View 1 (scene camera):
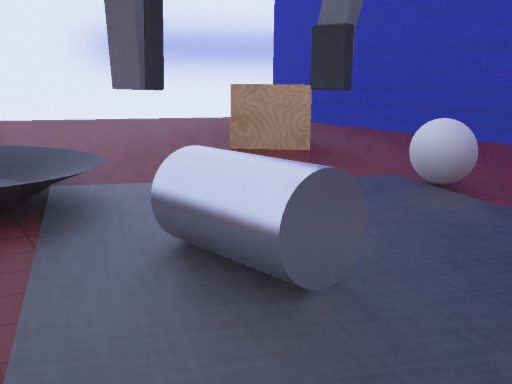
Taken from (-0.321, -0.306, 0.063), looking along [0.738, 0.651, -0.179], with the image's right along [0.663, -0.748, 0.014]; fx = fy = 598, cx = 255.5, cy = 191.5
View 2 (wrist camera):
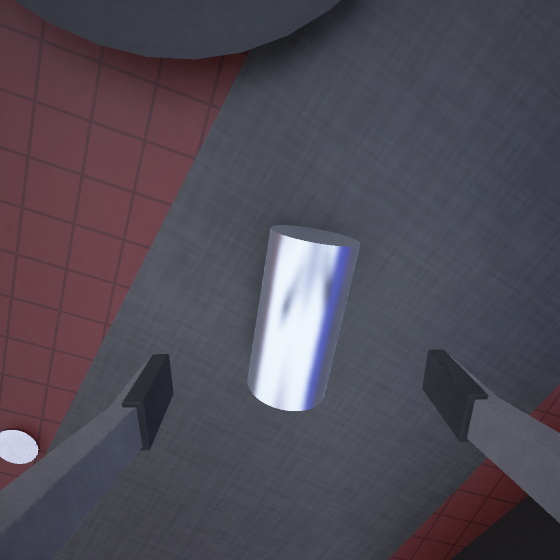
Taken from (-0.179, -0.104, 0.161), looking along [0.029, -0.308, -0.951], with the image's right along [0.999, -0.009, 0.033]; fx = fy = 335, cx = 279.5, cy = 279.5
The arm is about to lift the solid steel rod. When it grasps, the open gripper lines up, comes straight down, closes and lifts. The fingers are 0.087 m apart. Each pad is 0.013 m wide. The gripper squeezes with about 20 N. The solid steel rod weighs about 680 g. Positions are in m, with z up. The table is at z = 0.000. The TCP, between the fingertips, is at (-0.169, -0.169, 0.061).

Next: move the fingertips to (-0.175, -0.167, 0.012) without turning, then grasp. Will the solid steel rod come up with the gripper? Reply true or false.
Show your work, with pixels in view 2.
Open fingertips: (187, 311) and (368, 308)
Their height above the table: 0.012 m
Way in: clear.
The fingers overlap it by 0.027 m from their tips.
Width at the pads: 0.040 m
Once gripped, the pads press on it about 5° from head-on.
Weight: about 680 g
Center of mass: (299, 315), 0.000 m horizontally from the middle of where it's gripped
The pads can hold that.
Answer: true

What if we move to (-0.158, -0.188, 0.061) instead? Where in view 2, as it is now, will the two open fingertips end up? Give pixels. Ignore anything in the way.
(209, 419) and (448, 414)

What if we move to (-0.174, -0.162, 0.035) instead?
(174, 323) and (386, 320)

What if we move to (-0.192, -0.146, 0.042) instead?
(115, 292) and (348, 290)
